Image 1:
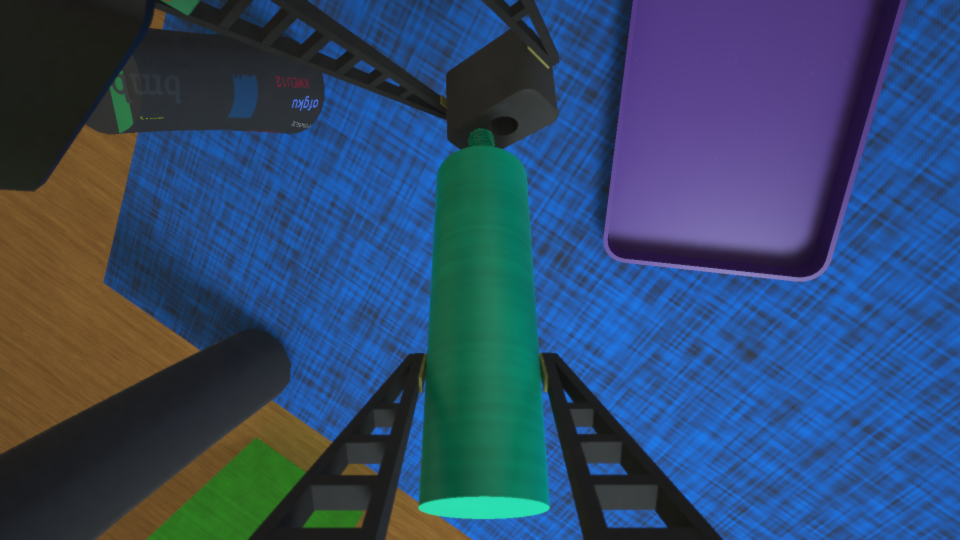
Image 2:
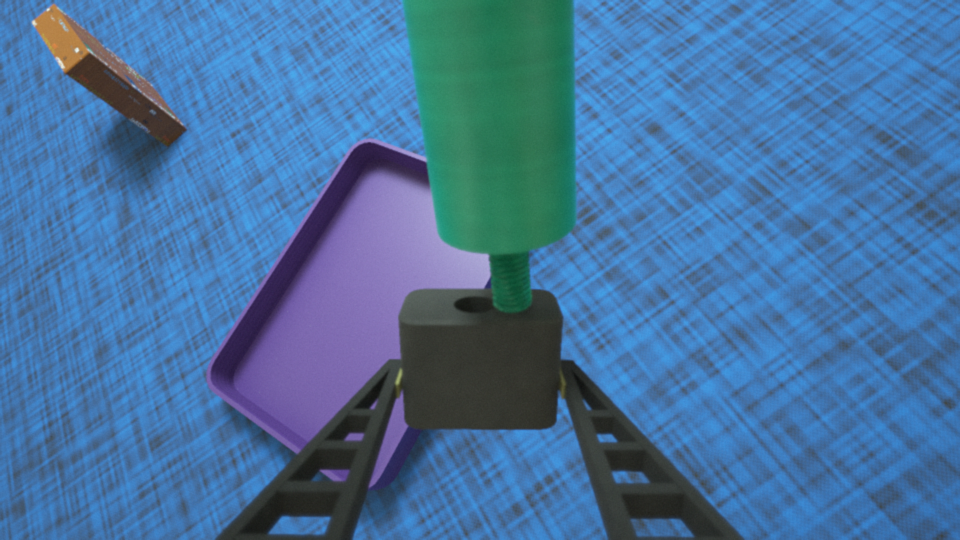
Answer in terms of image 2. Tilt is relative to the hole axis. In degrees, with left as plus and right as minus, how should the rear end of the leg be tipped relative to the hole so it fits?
-6°

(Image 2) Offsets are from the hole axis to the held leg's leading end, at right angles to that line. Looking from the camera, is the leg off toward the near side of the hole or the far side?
Near side

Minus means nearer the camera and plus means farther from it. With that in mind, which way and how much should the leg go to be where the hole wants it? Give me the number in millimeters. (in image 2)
+1.0 mm

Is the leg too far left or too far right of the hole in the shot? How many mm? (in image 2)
Right, 9.7 mm

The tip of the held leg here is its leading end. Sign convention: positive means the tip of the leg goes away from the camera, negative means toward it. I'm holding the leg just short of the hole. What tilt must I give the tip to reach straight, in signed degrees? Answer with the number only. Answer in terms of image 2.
-11

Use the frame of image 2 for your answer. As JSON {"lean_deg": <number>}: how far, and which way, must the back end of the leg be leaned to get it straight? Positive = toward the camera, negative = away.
{"lean_deg": -11}
